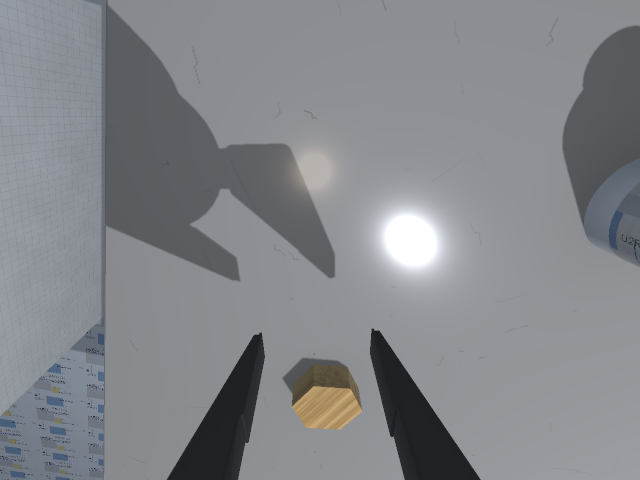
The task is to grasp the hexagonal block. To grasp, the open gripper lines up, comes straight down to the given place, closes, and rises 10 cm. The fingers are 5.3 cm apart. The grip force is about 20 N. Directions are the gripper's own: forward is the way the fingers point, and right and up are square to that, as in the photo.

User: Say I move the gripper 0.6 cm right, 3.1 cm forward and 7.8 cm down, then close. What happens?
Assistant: It's held firmly, and lifts cleanly.
